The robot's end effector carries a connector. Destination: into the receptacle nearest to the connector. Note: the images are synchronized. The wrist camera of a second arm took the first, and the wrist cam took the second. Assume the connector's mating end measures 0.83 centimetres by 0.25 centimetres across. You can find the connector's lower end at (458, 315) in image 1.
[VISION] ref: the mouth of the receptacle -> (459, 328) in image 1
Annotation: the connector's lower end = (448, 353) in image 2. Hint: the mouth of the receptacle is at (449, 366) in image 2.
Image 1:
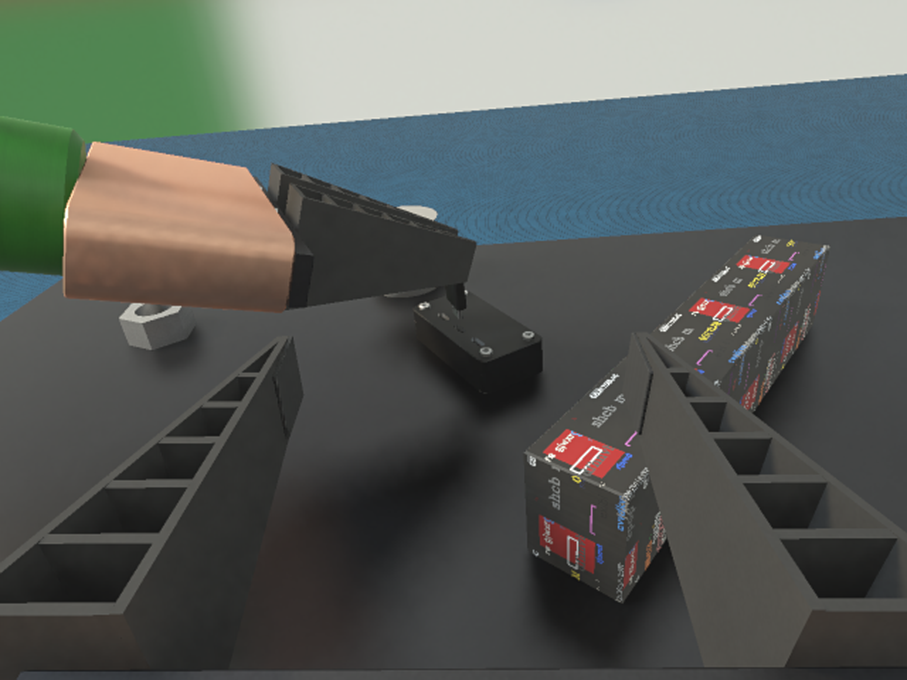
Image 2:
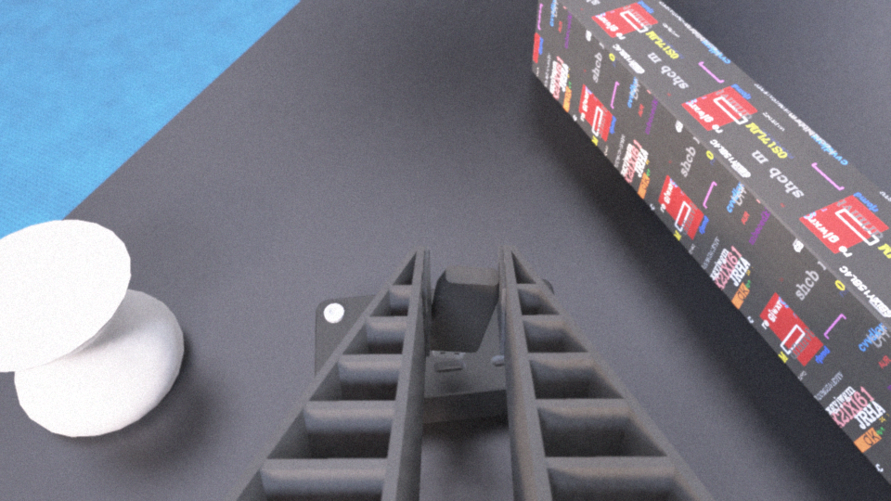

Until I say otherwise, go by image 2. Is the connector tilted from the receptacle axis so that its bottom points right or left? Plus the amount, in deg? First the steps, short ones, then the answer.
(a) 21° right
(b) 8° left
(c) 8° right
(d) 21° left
Bottom at (448, 353)
30 mm back along its center line: (464, 301)
If it were straight, that would be at (444, 290)
The difference has a component of 18.9 px right
At about 4.5 px/mm, that's 18.9 / 4.5 = 4.2 mm
Its tail end leans asin(4.2 / 30) = 8° that way, so its bottom points left
So: b

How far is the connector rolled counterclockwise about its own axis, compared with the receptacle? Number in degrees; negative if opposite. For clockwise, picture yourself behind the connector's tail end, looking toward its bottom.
-6

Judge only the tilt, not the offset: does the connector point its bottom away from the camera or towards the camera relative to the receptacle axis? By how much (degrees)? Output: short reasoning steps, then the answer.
Bottom at (448, 353)
30 mm back along its center line: (464, 301)
If it were straight, that would be at (444, 290)
The difference has a component of 11.0 px towards the camera
At about 3.78 px/mm, that's 11.0 / 3.78 = 2.9 mm
Its tail end leans asin(2.9 / 30) = 6° that way, so its bottom points away from the camera
So: 6° away

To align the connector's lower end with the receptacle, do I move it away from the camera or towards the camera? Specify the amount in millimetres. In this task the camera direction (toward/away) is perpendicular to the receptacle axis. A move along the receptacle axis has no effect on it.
0.0 mm
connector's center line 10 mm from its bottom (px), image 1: (456, 297)
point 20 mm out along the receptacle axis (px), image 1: (456, 290)
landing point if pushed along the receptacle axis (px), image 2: (449, 366)
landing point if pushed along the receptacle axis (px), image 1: (459, 328)

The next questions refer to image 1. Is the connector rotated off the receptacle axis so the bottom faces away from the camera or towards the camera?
away
